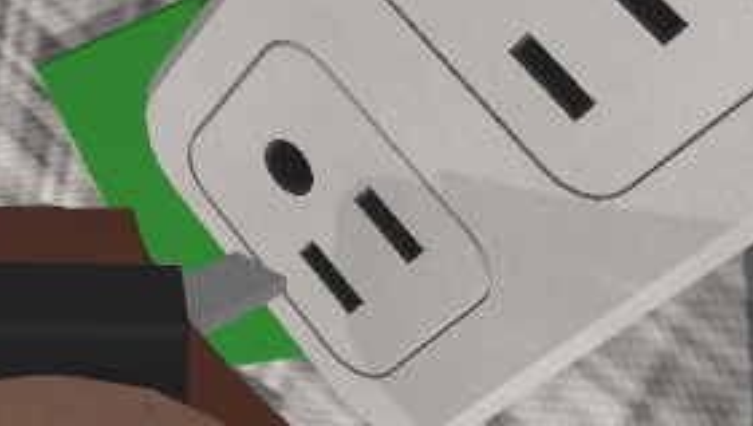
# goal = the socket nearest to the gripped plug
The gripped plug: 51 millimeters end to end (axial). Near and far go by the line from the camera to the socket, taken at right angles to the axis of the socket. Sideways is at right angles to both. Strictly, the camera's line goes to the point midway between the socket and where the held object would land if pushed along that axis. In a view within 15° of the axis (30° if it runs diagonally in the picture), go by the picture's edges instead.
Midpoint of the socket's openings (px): (325,211)
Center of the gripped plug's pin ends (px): (221,305)
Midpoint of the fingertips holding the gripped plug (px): (55,379)
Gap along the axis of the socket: 17.2 mm
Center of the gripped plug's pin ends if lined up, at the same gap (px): (218,289)
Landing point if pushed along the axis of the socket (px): (328,226)
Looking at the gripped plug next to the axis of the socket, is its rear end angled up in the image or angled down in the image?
Up
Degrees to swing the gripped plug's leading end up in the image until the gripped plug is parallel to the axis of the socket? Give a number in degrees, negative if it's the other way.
+6
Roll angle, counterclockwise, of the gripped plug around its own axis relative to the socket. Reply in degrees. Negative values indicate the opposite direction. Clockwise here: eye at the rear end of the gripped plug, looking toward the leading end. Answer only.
+37
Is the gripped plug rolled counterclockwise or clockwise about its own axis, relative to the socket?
Counterclockwise
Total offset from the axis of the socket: 1.7 mm
